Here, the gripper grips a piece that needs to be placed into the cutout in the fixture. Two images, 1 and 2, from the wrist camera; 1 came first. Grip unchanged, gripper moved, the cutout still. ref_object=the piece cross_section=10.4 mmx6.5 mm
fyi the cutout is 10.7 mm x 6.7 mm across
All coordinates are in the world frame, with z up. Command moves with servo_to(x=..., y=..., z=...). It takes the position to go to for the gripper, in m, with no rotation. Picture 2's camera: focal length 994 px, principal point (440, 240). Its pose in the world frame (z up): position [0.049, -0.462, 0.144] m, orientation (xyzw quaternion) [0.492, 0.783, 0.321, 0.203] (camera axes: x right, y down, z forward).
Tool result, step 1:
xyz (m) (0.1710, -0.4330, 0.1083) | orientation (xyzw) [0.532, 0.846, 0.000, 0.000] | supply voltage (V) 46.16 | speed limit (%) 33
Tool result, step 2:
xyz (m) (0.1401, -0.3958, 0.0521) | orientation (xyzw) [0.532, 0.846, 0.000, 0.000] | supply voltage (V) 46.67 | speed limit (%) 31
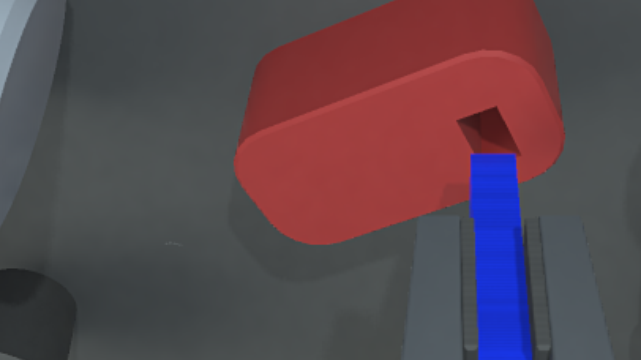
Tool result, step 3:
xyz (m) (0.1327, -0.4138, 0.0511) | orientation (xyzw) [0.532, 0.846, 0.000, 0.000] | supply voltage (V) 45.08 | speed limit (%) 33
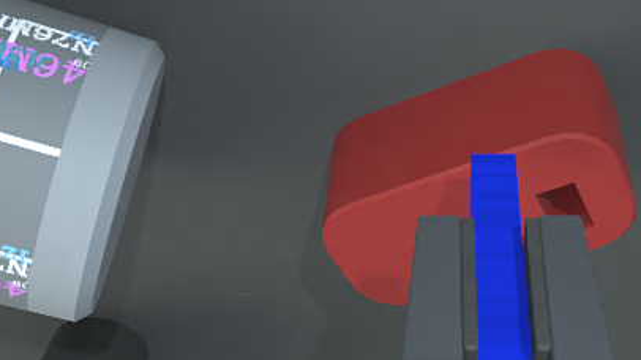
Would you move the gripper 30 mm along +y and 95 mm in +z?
servo_to(x=0.1327, y=-0.3838, z=0.1461)
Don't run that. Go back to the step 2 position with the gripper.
servo_to(x=0.1401, y=-0.3958, z=0.0521)
